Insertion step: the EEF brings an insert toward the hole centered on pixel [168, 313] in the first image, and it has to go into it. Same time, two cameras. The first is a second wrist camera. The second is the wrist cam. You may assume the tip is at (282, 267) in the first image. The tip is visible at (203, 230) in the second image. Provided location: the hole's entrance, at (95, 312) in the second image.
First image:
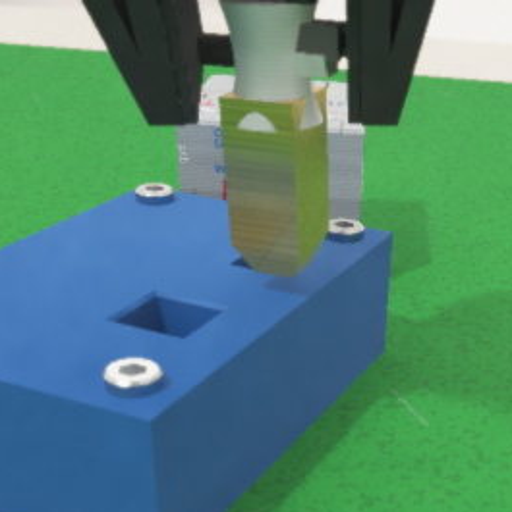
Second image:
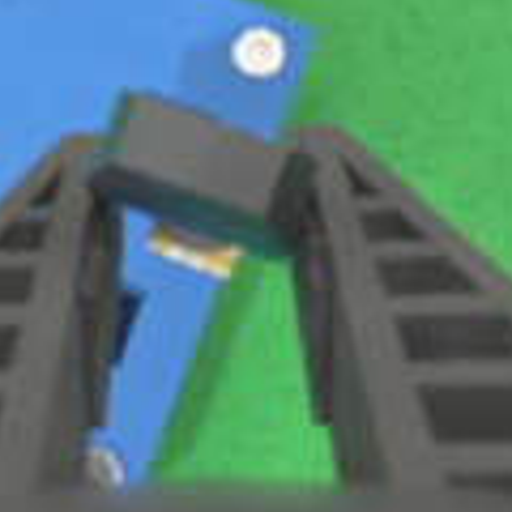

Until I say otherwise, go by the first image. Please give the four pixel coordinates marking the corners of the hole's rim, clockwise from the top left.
(110, 319), (156, 292), (224, 307), (182, 336)

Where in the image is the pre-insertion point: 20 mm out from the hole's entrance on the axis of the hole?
(157, 137)

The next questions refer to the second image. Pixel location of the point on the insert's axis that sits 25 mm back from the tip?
(202, 206)

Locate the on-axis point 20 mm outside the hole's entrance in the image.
(91, 300)

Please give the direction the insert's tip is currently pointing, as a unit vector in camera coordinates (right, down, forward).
[0.06, 0.09, 0.99]

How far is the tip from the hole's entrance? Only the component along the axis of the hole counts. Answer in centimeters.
0.3 cm

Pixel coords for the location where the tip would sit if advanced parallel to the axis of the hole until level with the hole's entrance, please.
(202, 233)

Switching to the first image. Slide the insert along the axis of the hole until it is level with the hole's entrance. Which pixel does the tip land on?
(282, 289)

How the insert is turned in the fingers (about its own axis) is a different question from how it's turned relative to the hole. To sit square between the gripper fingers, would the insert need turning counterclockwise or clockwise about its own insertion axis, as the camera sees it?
Counterclockwise

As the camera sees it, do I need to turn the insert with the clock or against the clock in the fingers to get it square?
against

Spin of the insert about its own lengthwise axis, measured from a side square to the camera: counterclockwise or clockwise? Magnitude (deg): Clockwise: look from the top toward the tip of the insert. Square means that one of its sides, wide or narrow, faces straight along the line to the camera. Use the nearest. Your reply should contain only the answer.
Clockwise, 26.9 degrees

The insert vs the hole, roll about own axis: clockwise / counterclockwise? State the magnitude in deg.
Counterclockwise, 0.9 degrees

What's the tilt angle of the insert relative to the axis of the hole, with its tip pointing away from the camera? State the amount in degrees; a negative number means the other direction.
1.0

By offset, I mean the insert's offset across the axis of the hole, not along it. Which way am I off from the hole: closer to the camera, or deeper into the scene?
Deeper into the scene.

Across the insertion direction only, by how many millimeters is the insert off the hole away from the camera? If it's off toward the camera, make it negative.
+7 mm

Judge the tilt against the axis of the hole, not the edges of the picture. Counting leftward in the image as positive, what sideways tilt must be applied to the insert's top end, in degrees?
-3.3°

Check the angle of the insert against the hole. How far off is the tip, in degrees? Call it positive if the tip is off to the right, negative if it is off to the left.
+3.3°

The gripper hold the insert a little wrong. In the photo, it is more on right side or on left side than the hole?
Right side

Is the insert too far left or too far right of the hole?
right

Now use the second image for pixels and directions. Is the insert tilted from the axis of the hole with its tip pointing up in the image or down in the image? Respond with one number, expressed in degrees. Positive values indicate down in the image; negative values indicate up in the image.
-1.5

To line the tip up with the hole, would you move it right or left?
Left

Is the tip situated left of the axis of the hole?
No
